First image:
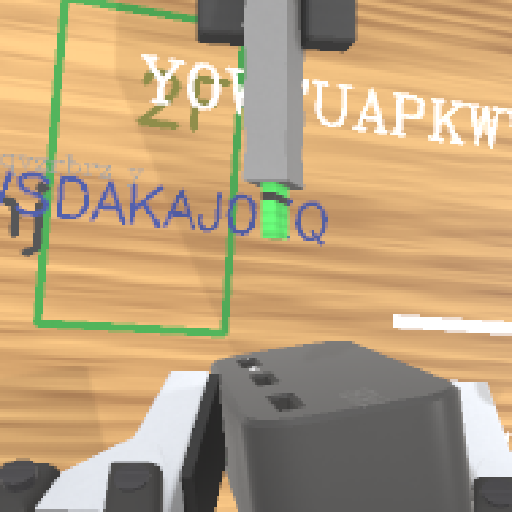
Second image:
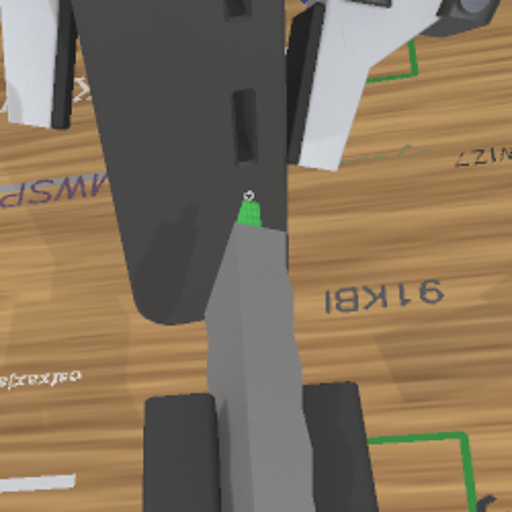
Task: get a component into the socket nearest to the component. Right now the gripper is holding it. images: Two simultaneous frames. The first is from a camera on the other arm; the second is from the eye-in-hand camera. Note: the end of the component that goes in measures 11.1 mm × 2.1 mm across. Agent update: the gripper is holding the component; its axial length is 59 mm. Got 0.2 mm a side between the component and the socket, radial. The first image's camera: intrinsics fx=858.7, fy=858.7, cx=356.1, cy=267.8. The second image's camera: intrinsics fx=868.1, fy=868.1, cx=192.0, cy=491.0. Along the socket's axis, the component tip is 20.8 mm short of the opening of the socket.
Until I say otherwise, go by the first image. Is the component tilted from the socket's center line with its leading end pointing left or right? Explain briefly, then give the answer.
Leading end at (274, 238)
30 mm back along its center line: (275, 43)
If it were straight, that would be at (249, 43)
The difference has a component of 25.8 px right
At about 6.55 px/mm, that's 25.8 / 6.55 = 3.9 mm
Its rear end leans asin(3.9 / 30) = 7° that way, so its leading end points left
=> Left

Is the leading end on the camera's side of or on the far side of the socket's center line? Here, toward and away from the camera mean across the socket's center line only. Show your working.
The first image: leading end at (274, 238), socket at (264, 378)
The second image: leading end at (240, 233), socket at (244, 129)
Let g be the gap along the axis, d the offset away from the first image's camera, and s the offset to the right in the first image
s ≈ 4.4 mm
In the first image it looks 20.9 mm out along the axis: 0.99 g + 0.15 d = 20.9
In the second image it looks 12.0 mm out along the axis: 0.55 g + 0.78 d - 0.28 s = 12.0
Solving: g = 20.8 mm, d = 2.3 mm
=> Far side

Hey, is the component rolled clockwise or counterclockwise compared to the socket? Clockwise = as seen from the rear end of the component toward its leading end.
Clockwise

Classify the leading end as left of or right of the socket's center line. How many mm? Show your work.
Leading end at (274, 238), socket at (264, 378)
Gap along the axis ≈ 20.8 mm
Pushed straight in, it lands at (292, 372)
Its miss has a component of 28.7 px right
Scale that way ≈ 6.57 px/mm
Offset = 28.7 / 6.57 = 4.4 mm
=> Right, 4.4 mm

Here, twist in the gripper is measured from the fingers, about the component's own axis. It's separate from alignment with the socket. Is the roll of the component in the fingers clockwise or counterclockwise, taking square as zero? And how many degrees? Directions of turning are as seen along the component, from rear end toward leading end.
Clockwise, 19°
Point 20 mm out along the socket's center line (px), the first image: (247, 247)
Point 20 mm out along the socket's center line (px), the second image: (272, 213)
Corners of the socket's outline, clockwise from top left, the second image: (234, 94), (251, 91), (254, 162), (238, 165)
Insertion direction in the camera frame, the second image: [-0.15, -0.80, 0.58]
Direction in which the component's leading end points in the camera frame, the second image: [-0.02, -0.82, 0.57]
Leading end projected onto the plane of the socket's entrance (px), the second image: (215, 144)

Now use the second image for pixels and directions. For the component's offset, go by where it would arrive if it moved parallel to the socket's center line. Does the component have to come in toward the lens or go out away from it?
in
